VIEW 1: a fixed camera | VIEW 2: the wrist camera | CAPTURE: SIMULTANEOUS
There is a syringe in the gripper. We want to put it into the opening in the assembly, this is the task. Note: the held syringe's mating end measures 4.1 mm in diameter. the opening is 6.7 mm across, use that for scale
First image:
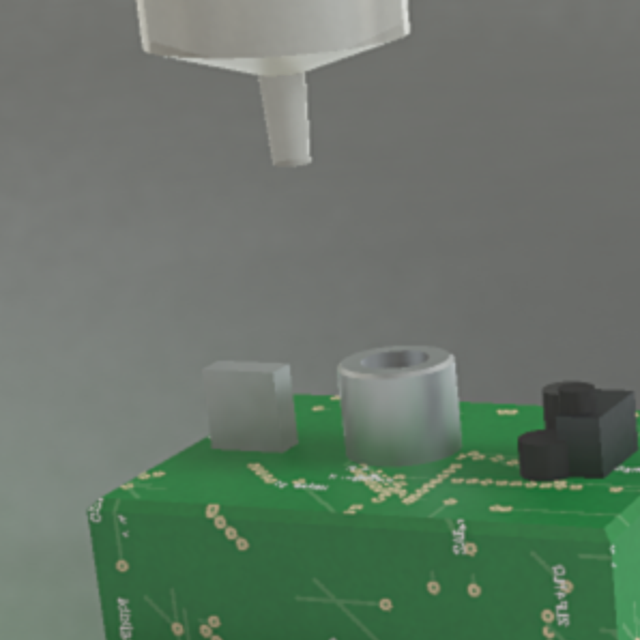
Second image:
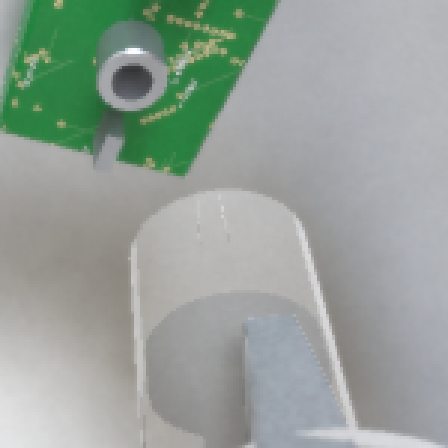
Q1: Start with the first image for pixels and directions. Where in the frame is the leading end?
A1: (291, 162)

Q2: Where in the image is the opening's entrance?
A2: (395, 359)

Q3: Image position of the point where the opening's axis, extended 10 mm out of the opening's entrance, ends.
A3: (385, 260)

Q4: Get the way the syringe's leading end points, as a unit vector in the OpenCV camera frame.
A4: [0.03, 0.94, 0.33]

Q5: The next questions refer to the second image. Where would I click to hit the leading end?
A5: (208, 200)

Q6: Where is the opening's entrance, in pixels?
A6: (132, 82)

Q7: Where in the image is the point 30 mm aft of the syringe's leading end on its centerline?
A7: (234, 366)

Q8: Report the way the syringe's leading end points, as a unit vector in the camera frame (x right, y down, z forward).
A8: [0.02, -0.72, 0.69]

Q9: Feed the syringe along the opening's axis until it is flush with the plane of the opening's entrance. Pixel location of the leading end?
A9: (193, 112)

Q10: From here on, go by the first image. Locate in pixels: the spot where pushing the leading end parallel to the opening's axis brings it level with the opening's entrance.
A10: (317, 391)

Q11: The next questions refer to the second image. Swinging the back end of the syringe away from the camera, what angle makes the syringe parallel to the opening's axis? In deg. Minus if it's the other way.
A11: 0.0

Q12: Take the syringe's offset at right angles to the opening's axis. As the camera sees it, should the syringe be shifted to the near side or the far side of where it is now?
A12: the near side

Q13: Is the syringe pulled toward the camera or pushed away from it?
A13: pushed
